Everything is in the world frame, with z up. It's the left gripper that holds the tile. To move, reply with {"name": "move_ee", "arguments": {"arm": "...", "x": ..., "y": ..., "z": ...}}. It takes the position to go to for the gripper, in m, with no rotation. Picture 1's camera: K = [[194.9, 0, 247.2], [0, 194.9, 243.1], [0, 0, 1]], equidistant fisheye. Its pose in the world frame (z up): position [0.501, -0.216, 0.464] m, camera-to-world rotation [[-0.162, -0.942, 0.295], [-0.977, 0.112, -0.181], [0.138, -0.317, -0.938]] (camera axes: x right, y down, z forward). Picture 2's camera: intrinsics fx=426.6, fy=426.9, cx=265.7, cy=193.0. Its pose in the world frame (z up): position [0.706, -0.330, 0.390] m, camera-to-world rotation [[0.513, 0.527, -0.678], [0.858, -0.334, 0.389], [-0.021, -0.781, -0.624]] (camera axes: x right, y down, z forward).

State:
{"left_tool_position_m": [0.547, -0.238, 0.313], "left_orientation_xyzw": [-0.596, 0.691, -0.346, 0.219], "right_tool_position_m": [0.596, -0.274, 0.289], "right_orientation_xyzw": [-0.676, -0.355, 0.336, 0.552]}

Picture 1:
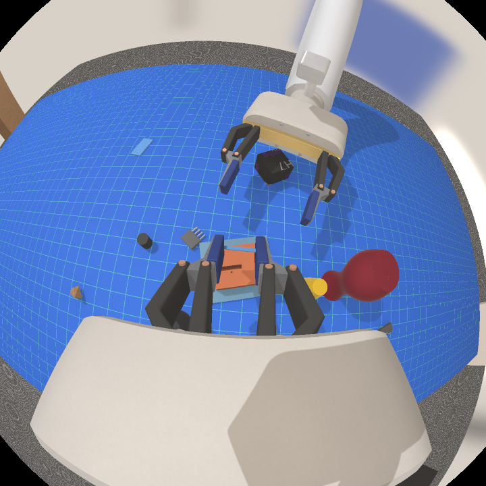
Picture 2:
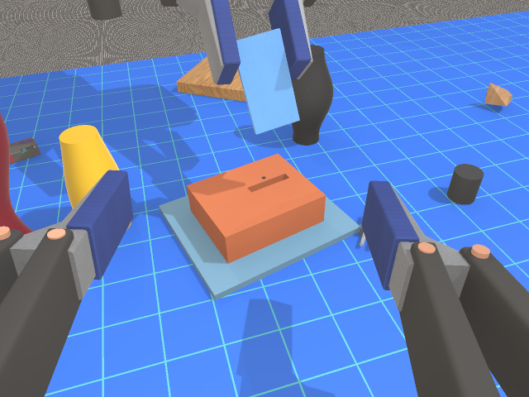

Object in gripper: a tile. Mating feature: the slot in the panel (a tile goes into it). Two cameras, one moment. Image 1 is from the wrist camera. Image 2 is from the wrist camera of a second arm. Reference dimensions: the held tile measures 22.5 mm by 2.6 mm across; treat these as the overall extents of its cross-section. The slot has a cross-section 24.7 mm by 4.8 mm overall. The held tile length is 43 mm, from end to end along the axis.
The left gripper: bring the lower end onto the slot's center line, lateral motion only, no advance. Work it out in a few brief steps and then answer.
Now at [0.547, -0.238, 0.313]
Move by [-0.010, 0.000, 0.000]
x: 0.547 - 0.010 = 0.537
y: -0.238 + 0.000 = -0.238
z: 0.313 + 0.000 = 0.313
=> {"name": "move_ee", "arguments": {"arm": "left", "x": 0.537, "y": -0.238, "z": 0.313}}

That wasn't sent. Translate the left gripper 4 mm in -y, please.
{"name": "move_ee", "arguments": {"arm": "left", "x": 0.547, "y": -0.242, "z": 0.313}}
